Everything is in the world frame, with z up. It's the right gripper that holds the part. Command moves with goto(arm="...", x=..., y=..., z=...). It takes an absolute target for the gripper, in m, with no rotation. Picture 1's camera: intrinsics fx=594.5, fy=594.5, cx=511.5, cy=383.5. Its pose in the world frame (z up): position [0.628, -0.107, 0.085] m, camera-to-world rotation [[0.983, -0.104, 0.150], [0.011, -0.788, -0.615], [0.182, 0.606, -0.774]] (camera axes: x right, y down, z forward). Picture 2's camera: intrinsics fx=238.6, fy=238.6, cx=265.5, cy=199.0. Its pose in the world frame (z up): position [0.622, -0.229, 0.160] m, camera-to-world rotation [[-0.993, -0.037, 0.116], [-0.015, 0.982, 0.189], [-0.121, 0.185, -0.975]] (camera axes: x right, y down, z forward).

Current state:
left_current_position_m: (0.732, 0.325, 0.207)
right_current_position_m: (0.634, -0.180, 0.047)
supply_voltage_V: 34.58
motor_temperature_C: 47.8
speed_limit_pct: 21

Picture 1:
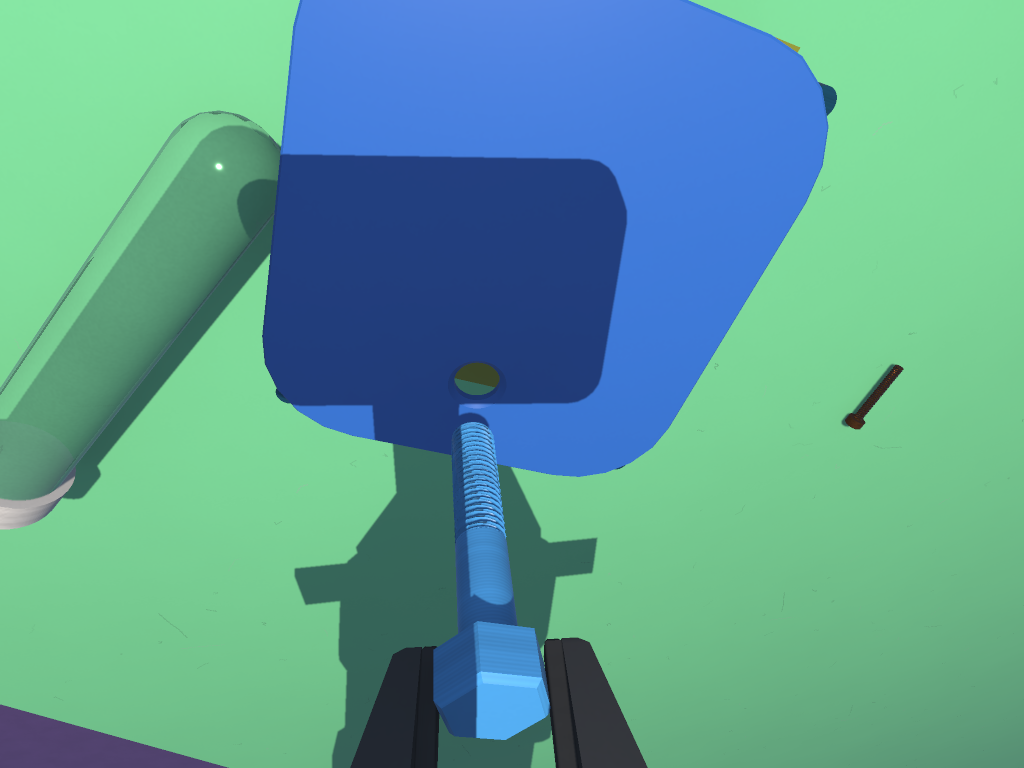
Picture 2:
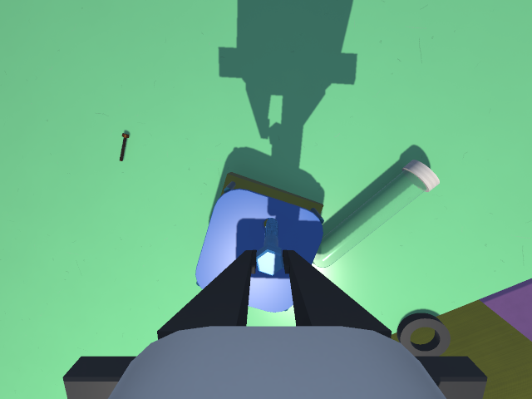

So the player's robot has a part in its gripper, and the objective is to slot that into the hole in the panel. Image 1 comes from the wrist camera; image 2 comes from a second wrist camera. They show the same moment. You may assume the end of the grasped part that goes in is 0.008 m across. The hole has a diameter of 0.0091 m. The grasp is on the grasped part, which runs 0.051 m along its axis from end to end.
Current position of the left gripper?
(0.732, 0.325, 0.207)

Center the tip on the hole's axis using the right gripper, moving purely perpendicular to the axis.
goto(arm="right", x=0.635, y=-0.175, z=0.047)

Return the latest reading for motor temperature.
47.8 C
